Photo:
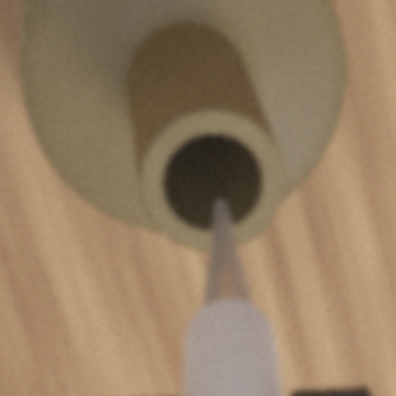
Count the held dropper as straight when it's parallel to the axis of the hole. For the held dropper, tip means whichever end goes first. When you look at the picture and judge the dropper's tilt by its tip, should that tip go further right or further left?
The tip should go further left.
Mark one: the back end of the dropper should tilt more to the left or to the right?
right
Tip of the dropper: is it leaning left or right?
Right.
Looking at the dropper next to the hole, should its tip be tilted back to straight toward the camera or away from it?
Its tip should be tilted back toward the camera.
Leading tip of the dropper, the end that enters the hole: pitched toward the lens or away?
Away
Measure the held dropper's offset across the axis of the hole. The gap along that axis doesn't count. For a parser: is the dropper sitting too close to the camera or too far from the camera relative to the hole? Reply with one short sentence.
It is too far from the camera.
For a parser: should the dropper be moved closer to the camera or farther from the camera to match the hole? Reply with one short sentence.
It should be moved closer to the camera.
